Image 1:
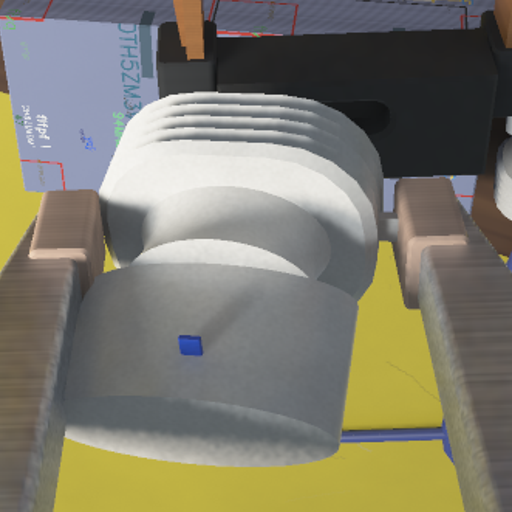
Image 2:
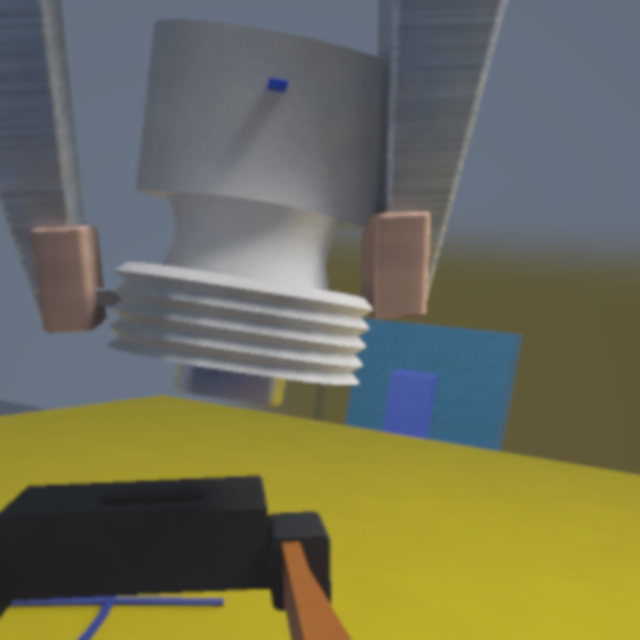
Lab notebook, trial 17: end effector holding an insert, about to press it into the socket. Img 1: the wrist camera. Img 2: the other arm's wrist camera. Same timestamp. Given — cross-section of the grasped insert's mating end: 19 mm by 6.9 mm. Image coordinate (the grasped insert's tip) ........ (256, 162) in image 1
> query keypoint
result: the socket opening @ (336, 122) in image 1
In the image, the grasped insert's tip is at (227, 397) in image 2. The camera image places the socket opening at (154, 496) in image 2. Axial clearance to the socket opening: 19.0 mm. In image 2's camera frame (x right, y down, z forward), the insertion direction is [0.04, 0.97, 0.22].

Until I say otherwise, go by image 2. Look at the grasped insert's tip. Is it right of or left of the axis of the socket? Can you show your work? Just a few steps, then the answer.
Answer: Tip at (227, 397), socket at (154, 496)
Gap along the axis ≈ 19.0 mm
Pushed straight in, it lands at (232, 502)
Its miss has a component of 77.9 px right
Scale that way ≈ 5.48 px/mm
Offset = 77.9 / 5.48 = 14.2 mm
Final answer: right
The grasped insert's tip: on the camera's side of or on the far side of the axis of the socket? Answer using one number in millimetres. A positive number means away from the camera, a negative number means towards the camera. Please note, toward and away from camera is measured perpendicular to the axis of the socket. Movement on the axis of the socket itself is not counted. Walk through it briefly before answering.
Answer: Image 2: tip at (227, 397), socket at (154, 496)
Image 1: tip at (256, 162), socket at (336, 122)
Let g be the gap along the axis, d the offset away from image 2's camera, and s the offset to the right in image 2
s ≈ 14.2 mm
In image 2 it looks 16.1 mm out along the axis: 0.96 g + 0.27 d - 0.01 s = 16.1
In image 1 it looks 4.6 mm out along the axis: 0.59 g + 0.8 d - 0.05 s = 4.6
Solving: g = 19.0 mm, d = -7.4 mm
Final answer: -7.4
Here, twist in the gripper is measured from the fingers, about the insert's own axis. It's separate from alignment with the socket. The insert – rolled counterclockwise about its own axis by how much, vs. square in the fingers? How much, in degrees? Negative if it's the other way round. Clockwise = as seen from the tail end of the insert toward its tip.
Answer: +3
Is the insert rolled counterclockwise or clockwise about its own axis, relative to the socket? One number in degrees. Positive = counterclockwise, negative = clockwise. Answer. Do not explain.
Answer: +3
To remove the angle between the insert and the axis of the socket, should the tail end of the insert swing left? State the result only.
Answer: yes
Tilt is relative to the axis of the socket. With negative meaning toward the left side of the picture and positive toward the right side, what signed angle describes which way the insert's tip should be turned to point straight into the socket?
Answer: +11°
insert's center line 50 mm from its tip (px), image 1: (193, 400)
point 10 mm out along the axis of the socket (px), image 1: (341, 156)
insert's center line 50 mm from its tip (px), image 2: (273, 83)
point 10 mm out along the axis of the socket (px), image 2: (150, 444)
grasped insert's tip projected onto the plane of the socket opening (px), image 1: (253, 95)
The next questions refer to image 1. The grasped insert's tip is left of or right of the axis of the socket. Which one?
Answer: left
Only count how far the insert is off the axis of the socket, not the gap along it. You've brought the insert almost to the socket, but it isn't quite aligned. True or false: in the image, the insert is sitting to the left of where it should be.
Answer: True
